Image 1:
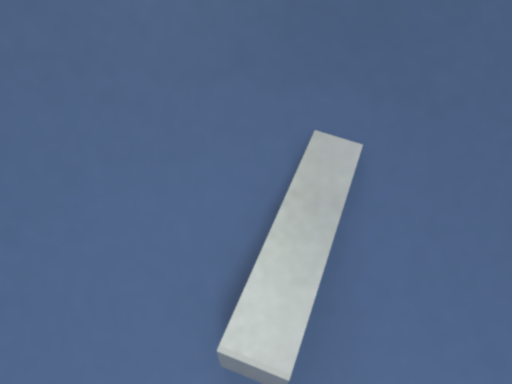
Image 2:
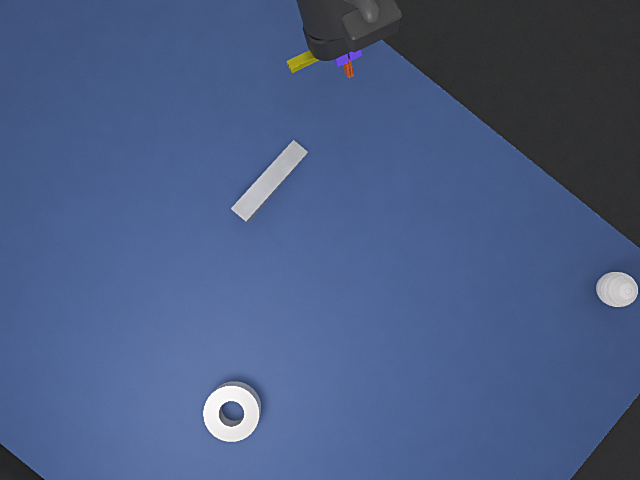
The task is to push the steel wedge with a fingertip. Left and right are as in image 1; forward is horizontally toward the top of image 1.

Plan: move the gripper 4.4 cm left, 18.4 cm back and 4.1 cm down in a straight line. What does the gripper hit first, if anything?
The steel wedge
